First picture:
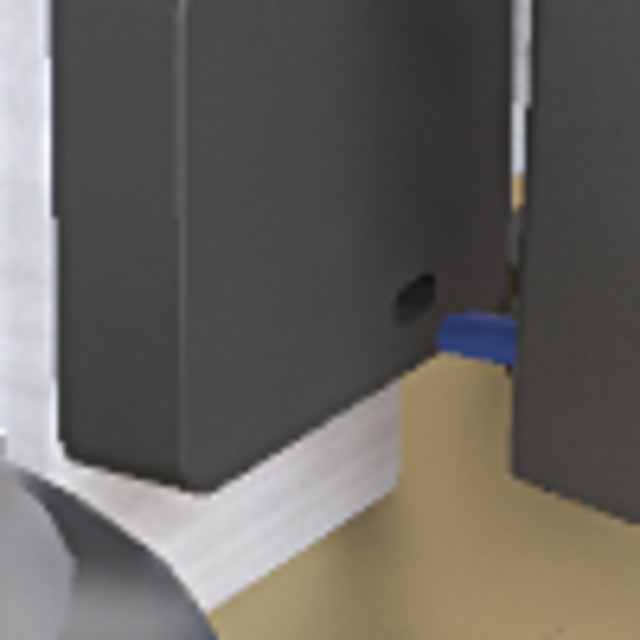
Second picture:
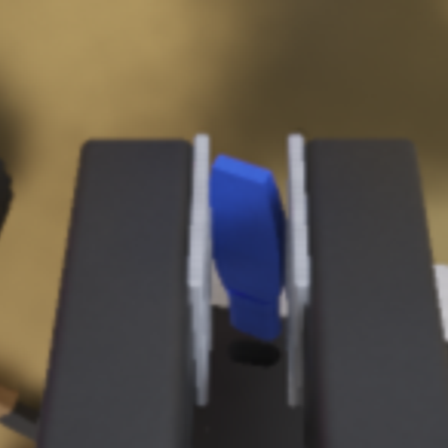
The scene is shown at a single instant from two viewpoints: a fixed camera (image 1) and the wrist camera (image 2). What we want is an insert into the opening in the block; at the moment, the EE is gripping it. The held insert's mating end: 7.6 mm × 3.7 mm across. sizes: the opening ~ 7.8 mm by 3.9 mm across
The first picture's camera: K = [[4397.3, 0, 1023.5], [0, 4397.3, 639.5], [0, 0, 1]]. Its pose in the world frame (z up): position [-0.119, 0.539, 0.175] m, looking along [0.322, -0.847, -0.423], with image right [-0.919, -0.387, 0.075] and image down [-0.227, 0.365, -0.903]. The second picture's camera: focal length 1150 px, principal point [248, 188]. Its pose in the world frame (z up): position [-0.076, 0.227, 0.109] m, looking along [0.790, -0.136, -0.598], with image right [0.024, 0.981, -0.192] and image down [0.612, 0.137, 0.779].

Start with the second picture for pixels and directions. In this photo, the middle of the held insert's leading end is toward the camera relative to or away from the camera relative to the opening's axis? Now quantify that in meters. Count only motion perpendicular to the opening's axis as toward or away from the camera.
Away, 0.0020 m
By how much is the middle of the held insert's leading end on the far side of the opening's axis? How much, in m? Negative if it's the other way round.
0.0020
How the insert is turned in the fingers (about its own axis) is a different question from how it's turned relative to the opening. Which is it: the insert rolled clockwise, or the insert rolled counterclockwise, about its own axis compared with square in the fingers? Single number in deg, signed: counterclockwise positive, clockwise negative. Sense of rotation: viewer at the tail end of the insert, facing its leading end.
-24.7
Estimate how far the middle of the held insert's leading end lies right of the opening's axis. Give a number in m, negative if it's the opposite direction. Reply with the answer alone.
0.0006
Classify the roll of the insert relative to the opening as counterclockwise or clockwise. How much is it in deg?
Clockwise, 13.7°
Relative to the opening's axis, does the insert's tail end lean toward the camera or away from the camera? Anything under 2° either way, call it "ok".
ok
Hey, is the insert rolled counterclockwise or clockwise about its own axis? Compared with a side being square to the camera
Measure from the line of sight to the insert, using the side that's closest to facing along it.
Clockwise
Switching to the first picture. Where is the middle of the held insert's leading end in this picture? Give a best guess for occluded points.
[456, 331]
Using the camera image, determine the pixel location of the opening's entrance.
[415, 299]
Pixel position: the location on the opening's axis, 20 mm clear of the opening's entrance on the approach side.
[609, 344]
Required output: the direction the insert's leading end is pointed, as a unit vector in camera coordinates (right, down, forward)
[-0.93, -0.19, 0.32]
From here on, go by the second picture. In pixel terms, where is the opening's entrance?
[253, 352]
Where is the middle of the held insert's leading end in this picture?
[256, 324]
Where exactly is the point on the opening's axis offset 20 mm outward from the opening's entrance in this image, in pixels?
[250, 276]
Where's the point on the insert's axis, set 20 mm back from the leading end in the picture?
[248, 247]
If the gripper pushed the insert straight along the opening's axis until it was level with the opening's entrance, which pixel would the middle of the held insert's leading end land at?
[256, 340]
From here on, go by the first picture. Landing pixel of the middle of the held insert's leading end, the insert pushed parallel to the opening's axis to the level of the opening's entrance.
[413, 322]
